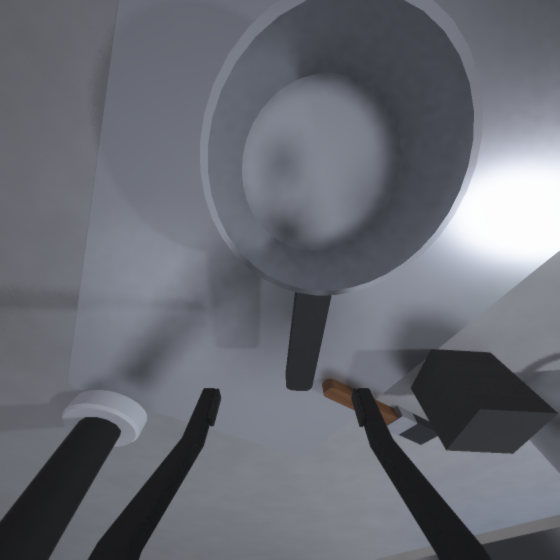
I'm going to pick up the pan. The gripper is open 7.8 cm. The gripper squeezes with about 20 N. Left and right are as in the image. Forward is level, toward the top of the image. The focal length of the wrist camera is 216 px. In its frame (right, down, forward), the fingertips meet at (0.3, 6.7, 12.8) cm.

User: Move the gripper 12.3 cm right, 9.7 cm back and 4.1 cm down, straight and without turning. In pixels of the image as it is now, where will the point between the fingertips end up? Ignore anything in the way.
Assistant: (411, 420)

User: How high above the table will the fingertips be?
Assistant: 4.3 cm

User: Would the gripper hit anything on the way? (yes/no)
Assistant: yes
